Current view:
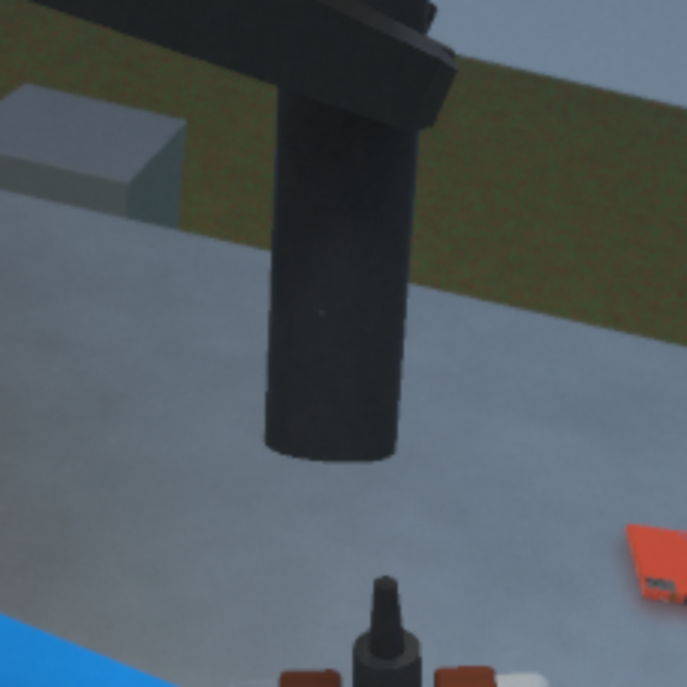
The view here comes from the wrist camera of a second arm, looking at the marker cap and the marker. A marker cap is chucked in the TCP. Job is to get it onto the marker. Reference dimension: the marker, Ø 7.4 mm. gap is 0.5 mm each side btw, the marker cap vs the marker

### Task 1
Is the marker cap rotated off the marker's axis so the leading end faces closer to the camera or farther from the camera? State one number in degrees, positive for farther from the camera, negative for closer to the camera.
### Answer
-19
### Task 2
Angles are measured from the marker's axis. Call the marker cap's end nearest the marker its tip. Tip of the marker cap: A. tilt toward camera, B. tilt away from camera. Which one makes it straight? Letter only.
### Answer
B
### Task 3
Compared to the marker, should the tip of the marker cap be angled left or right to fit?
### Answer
Right.
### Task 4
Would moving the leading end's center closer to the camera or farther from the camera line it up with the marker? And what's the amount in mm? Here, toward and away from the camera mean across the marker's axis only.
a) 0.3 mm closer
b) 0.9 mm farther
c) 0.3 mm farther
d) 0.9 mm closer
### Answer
d
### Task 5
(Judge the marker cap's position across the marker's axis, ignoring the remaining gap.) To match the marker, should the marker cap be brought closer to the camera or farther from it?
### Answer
Closer
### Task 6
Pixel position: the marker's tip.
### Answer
(385, 582)
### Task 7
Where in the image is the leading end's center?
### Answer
(330, 449)
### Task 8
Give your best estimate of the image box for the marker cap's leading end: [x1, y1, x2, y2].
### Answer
[264, 435, 395, 463]
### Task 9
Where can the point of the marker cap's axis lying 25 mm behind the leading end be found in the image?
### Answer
(347, 143)
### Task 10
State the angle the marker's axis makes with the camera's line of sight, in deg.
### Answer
54 deg
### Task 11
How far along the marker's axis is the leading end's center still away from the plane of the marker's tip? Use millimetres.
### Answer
14.1 mm
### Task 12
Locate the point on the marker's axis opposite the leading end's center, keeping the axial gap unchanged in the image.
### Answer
(382, 452)
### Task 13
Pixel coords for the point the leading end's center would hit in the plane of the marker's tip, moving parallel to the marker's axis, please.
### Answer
(337, 579)
